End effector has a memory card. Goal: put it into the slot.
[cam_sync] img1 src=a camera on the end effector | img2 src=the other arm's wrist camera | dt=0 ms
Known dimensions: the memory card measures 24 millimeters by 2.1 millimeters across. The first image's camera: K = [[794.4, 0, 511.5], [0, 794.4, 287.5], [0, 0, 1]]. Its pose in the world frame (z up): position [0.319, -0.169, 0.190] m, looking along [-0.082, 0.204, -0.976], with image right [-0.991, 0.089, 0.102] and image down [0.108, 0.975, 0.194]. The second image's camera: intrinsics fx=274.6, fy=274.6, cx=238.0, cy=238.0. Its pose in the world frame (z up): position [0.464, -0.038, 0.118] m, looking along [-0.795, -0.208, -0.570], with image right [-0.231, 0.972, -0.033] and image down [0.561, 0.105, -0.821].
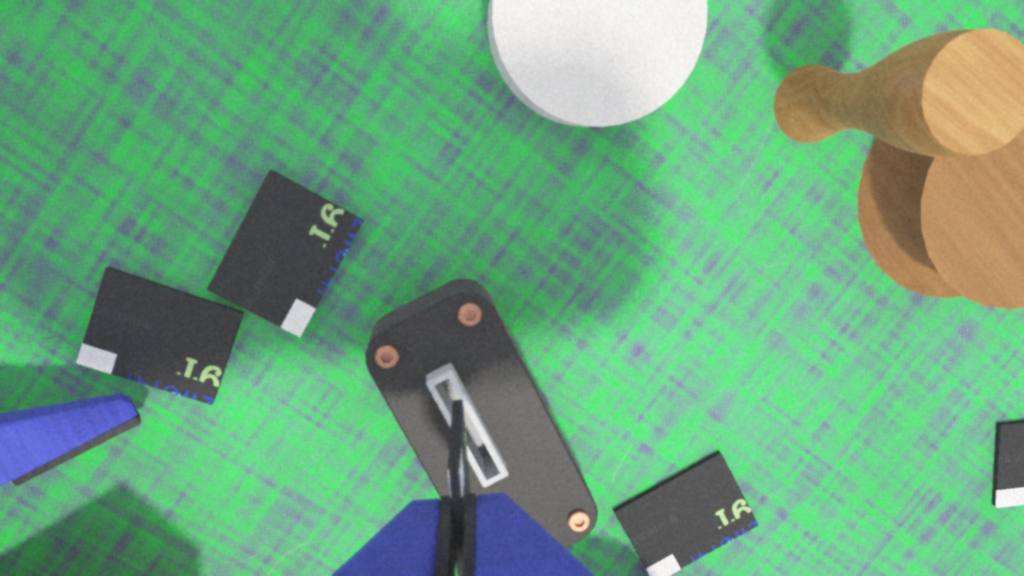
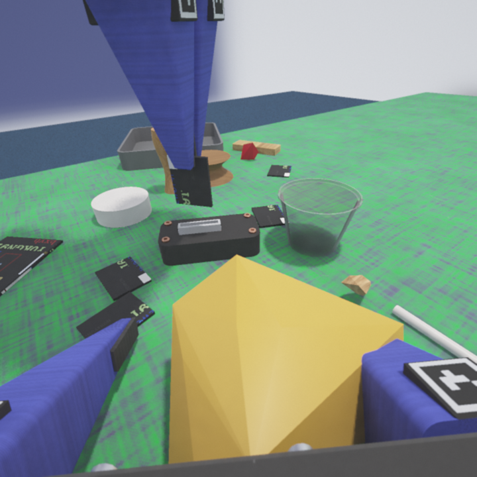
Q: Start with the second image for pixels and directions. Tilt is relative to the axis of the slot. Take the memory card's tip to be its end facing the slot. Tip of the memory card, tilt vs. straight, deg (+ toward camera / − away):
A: -3°
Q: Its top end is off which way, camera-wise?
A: Toward the camera.
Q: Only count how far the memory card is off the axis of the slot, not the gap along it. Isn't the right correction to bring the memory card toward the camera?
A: No
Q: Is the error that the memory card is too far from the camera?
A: No
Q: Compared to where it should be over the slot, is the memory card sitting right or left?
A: left
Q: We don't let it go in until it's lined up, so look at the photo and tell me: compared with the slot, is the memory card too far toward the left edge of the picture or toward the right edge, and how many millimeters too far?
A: Toward the left edge, 1.3 mm
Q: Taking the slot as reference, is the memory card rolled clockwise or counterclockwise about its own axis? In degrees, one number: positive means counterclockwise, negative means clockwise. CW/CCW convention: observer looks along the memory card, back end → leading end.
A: -22
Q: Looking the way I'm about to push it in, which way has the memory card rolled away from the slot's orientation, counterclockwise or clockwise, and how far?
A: Clockwise, 22°.
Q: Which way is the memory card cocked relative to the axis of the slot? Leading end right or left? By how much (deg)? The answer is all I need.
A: 1° right
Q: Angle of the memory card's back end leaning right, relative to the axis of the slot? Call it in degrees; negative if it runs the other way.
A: -1
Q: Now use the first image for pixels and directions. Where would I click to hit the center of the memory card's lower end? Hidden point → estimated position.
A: [462, 454]
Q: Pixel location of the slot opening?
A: [467, 430]
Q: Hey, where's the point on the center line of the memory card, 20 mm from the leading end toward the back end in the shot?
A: [461, 501]
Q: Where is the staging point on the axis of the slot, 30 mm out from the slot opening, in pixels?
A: [475, 490]
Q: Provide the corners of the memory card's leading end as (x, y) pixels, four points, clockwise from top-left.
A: [452, 399], [462, 398], [472, 508], [462, 509]
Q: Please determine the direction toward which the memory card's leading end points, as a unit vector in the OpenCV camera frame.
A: [-0.05, -0.21, 0.98]
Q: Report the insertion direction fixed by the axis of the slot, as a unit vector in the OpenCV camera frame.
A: [-0.10, -0.19, 0.98]
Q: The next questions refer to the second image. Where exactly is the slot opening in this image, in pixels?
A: [199, 223]
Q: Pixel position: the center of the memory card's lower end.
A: [194, 204]
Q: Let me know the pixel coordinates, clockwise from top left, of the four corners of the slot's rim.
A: [180, 223], [217, 220], [218, 222], [179, 226]
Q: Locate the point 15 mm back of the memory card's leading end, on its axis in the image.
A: [191, 183]
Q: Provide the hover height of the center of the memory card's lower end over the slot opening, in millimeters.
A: 14.8
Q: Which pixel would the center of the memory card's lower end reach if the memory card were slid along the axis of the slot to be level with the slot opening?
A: [197, 224]
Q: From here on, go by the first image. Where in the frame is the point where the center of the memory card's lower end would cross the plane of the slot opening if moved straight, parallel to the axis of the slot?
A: [459, 428]
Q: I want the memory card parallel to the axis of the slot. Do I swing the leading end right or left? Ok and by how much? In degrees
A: 3° left
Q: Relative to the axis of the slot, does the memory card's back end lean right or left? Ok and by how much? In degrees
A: 3° left
